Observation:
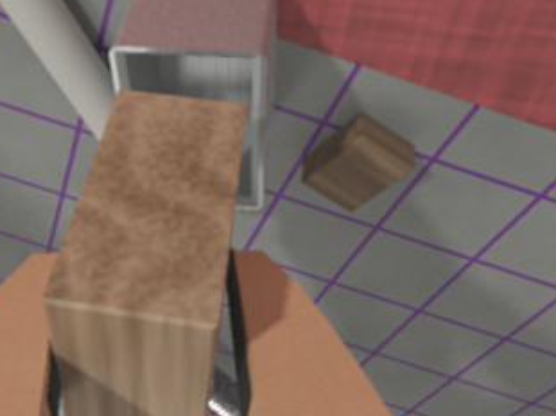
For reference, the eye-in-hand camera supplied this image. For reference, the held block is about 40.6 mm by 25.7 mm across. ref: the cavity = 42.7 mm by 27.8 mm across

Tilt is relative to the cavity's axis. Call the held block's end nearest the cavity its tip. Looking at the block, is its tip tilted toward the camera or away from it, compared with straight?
away

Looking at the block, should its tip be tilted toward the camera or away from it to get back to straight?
toward

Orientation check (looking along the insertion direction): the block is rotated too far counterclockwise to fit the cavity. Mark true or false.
False

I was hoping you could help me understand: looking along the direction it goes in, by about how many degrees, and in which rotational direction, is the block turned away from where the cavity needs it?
5° clockwise

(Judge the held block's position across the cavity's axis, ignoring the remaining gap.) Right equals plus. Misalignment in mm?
-0.8 mm

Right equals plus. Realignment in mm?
0.8 mm

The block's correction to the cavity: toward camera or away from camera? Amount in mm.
Away from camera, 2.1 mm.

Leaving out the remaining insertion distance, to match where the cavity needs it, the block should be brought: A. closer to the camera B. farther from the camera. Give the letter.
B
